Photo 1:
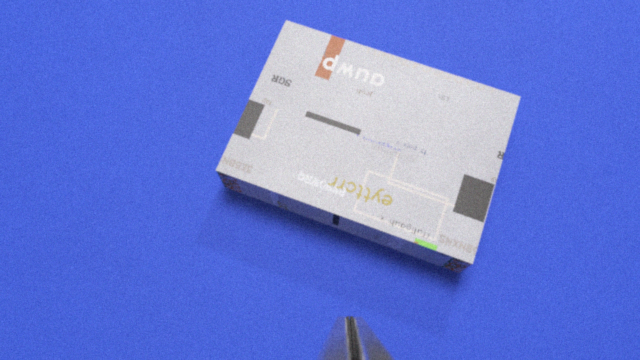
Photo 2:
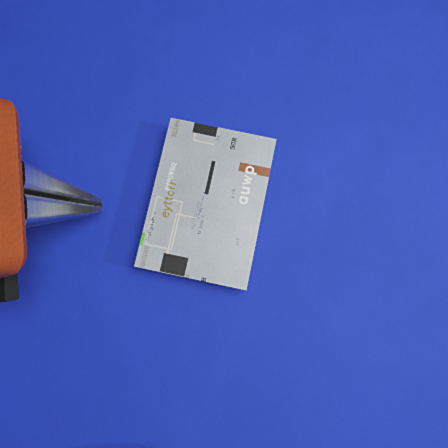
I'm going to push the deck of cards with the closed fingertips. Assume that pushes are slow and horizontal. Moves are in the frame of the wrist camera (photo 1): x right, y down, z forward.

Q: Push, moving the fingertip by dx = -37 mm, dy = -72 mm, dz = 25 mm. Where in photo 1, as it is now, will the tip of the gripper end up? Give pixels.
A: (242, 109)

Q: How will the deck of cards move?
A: It slides, and turns clockwise by about 30° (seen from above).

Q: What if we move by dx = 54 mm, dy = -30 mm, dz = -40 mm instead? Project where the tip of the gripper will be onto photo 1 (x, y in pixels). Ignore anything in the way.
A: (582, 249)

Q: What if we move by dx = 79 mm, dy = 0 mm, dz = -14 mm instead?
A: (623, 341)
